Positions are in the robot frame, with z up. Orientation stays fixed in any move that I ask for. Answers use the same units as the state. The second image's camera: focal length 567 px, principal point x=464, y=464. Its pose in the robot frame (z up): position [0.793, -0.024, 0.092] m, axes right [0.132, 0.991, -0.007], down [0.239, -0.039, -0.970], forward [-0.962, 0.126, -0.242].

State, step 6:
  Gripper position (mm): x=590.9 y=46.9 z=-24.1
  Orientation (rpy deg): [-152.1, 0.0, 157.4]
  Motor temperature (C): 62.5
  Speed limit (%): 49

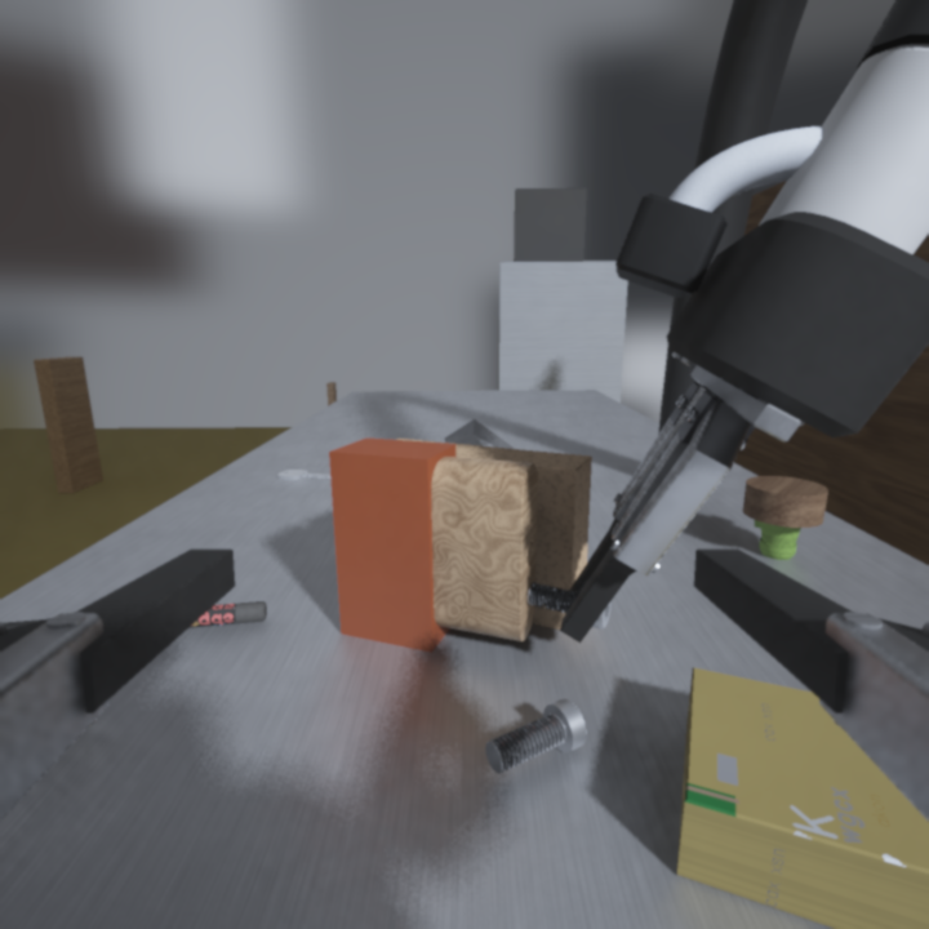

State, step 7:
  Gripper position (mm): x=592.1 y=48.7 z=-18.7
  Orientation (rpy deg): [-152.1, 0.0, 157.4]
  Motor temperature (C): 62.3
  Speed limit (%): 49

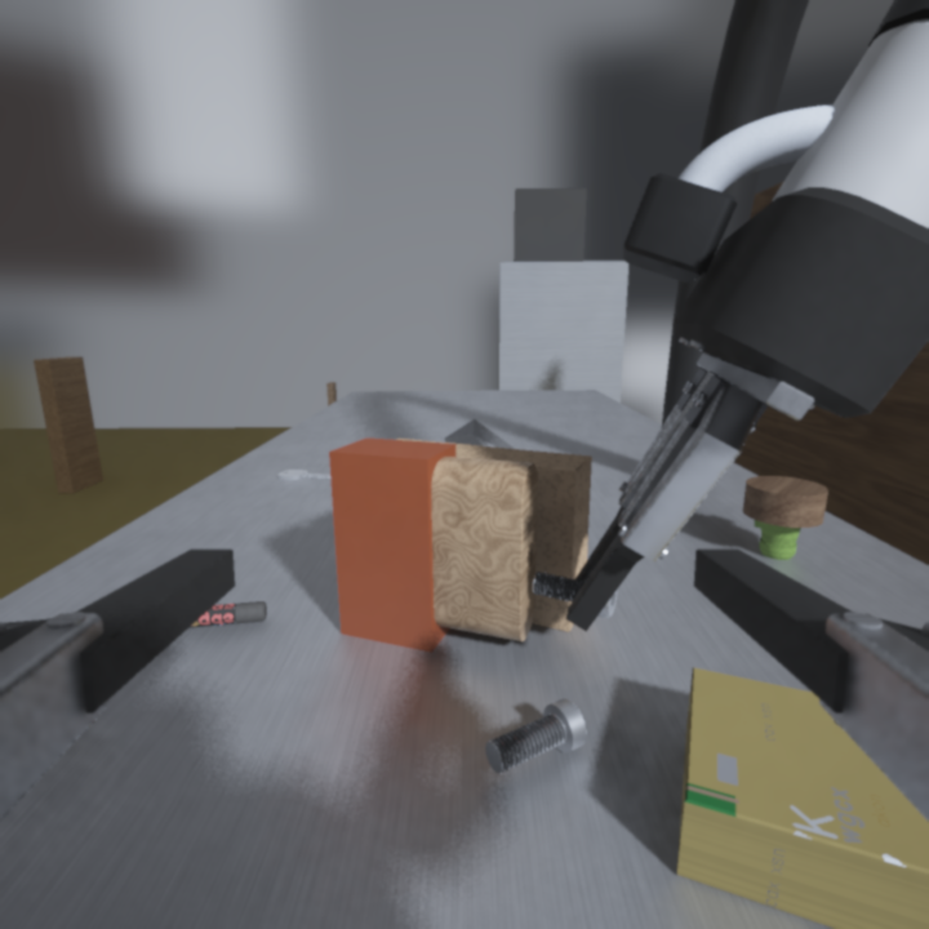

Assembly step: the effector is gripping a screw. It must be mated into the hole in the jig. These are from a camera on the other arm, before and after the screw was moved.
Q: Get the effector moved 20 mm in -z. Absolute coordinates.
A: x=592.1 y=48.7 z=-38.7

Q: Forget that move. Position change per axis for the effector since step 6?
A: x=1.2 y=1.8 z=5.4
